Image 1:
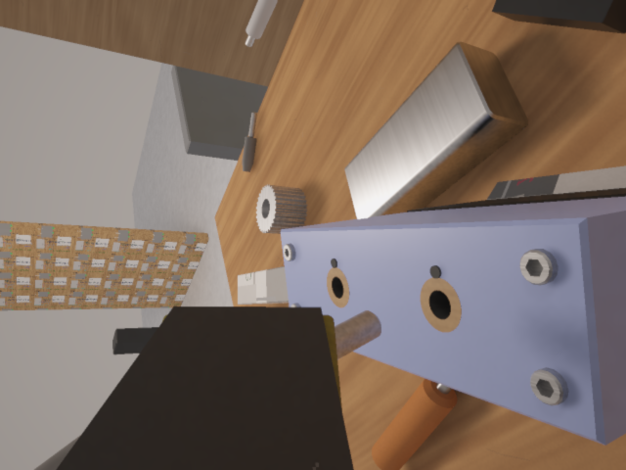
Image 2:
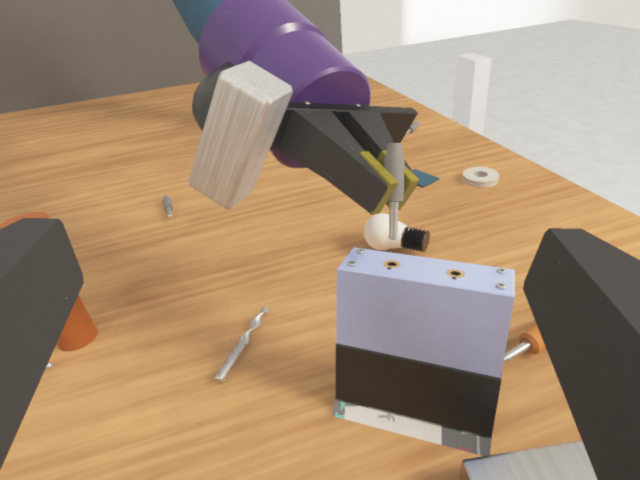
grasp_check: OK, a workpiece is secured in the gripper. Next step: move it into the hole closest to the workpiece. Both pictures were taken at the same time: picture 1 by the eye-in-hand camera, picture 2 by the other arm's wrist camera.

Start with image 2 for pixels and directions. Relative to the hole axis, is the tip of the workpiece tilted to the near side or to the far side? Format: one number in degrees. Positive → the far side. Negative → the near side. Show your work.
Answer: If it were straight, the workpiece would be seen about 67° from end-on
It's seen about 78° from end-on
Its back end leans 78 - 67 = 11° to the far side, so its tip points to the near side
Answer: -11
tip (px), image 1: (374, 322)
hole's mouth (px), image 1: (439, 304)
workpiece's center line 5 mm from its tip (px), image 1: (347, 336)
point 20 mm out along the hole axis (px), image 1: (328, 334)
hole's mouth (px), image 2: (391, 264)
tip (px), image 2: (393, 239)
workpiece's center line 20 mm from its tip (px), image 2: (393, 195)
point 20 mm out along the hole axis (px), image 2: (394, 223)
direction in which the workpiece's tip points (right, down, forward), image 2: [0.02, 0.98, 0.21]
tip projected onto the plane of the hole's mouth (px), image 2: (391, 264)
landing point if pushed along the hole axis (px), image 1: (440, 304)
